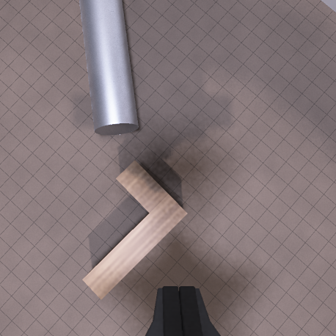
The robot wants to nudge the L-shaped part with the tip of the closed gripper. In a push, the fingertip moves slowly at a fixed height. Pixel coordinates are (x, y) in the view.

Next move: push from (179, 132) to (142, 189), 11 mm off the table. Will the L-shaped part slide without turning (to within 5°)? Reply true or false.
false
